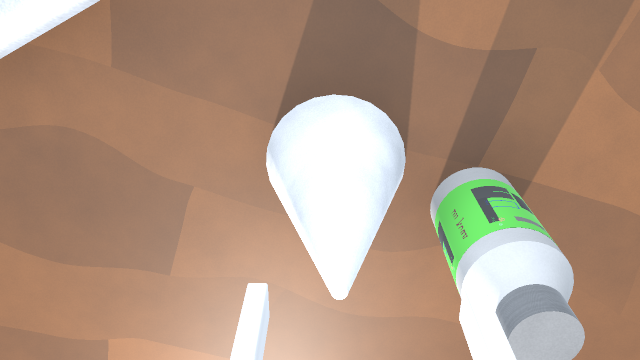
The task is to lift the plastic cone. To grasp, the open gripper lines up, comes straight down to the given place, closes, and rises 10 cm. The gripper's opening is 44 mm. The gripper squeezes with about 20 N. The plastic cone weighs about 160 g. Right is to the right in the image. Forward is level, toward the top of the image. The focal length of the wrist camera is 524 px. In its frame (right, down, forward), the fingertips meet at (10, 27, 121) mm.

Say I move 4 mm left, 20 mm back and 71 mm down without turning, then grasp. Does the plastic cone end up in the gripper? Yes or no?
No
